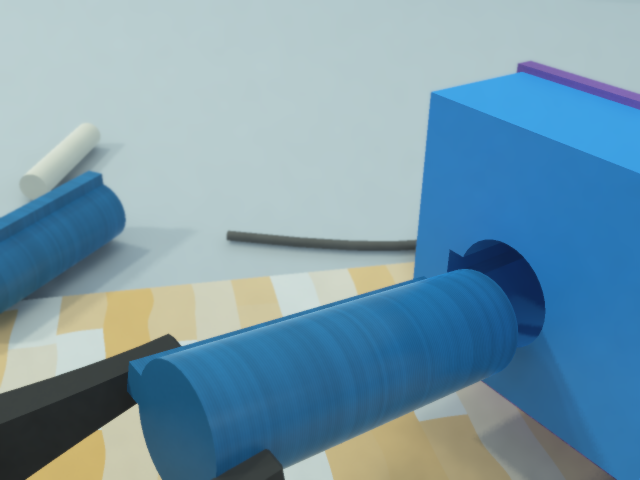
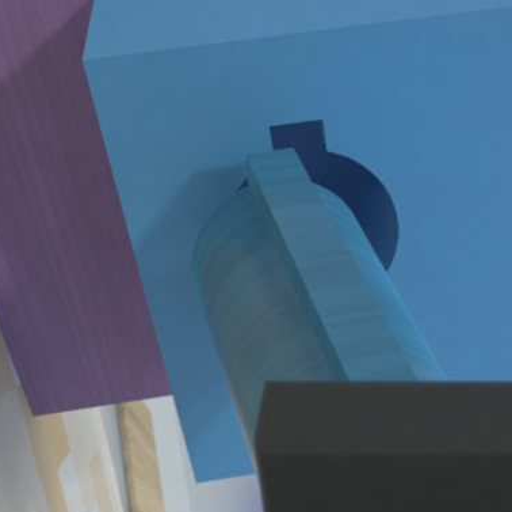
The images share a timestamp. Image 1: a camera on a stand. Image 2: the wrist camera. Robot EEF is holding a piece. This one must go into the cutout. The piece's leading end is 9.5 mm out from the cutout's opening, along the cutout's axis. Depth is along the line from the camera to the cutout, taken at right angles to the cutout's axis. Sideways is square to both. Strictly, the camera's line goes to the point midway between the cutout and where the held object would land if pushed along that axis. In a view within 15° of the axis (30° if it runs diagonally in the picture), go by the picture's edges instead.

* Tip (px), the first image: (472, 322)
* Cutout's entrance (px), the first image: (499, 293)
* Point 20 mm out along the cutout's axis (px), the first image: (450, 315)
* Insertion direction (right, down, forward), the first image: [0.82, -0.26, 0.52]
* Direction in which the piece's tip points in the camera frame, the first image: [0.76, -0.17, 0.63]
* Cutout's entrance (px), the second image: (312, 236)
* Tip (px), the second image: (279, 261)
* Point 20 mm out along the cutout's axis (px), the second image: (323, 287)
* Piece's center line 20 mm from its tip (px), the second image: (305, 321)
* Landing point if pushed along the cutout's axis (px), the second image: (275, 238)
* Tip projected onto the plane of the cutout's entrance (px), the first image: (494, 312)

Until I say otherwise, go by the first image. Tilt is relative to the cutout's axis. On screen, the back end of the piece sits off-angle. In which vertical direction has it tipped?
Up

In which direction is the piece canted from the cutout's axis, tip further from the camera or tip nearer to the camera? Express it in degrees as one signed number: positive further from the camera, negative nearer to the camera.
+9

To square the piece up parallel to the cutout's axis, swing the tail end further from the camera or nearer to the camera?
Further

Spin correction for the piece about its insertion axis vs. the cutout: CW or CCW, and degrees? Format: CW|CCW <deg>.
CCW 4

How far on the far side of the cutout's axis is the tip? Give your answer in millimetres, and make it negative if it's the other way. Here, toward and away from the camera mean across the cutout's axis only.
+5
